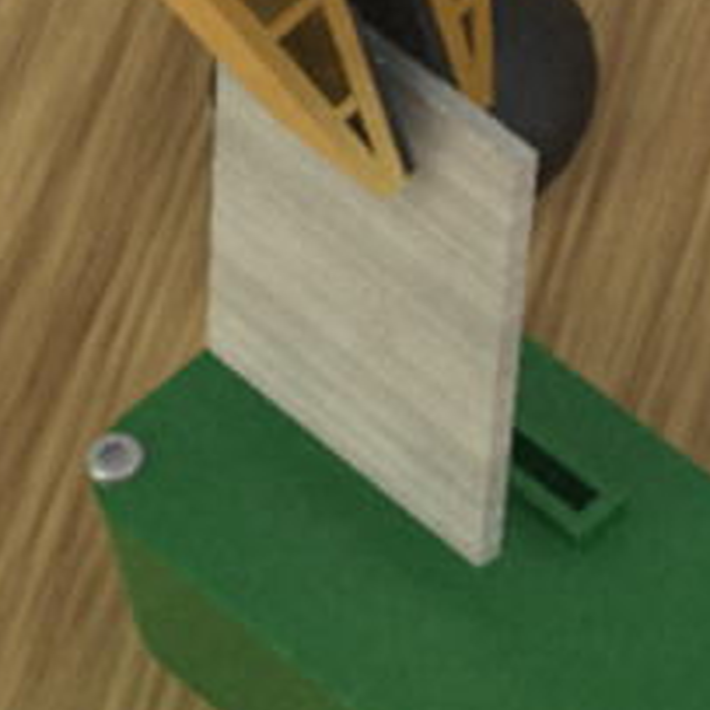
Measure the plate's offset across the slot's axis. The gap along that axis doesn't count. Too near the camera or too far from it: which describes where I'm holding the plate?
Too near the camera.
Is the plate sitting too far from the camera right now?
No
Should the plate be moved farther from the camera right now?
Yes
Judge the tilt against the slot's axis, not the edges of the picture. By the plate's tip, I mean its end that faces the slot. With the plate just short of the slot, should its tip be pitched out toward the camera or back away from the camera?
Back away from the camera
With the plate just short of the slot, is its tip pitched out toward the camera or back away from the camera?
Out toward the camera
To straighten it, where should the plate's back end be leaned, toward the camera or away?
It should be leaned toward the camera.
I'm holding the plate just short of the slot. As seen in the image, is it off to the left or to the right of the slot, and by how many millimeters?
To the left, 13.0 mm
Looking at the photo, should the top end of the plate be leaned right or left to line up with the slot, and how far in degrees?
Left, 11°
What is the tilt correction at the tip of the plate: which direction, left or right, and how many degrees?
Right, 11°
